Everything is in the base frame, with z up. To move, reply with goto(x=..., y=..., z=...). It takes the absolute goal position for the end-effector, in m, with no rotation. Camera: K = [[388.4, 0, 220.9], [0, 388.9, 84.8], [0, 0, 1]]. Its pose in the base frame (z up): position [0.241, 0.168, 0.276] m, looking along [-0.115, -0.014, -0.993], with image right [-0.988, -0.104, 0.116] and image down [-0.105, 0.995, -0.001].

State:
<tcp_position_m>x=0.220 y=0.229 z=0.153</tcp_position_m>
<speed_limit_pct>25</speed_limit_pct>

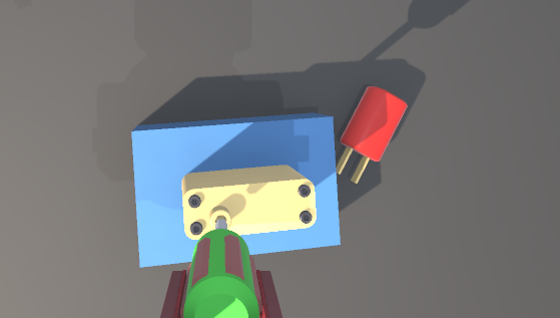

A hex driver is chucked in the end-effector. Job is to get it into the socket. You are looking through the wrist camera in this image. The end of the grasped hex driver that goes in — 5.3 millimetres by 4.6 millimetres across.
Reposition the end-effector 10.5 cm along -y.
goto(x=0.220, y=0.124, z=0.153)
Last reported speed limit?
25%
